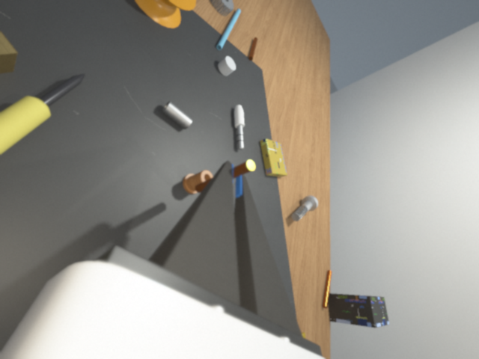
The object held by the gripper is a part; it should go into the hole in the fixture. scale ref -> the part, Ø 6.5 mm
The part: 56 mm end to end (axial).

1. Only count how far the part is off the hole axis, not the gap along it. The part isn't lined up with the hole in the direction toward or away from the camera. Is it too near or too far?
Too near
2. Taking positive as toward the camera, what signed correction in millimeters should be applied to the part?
-15.3 mm
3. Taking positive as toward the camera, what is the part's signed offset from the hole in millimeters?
+15.3 mm
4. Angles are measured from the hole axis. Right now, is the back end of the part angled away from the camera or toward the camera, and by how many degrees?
Toward the camera, 5 degrees
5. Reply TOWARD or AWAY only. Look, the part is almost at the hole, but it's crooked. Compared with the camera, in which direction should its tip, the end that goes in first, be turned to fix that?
TOWARD
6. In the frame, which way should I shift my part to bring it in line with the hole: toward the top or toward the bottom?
top
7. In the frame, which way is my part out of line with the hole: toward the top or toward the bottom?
bottom
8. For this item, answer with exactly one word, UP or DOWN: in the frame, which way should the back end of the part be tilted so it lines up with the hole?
DOWN
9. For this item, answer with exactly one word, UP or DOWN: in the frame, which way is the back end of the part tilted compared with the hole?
UP
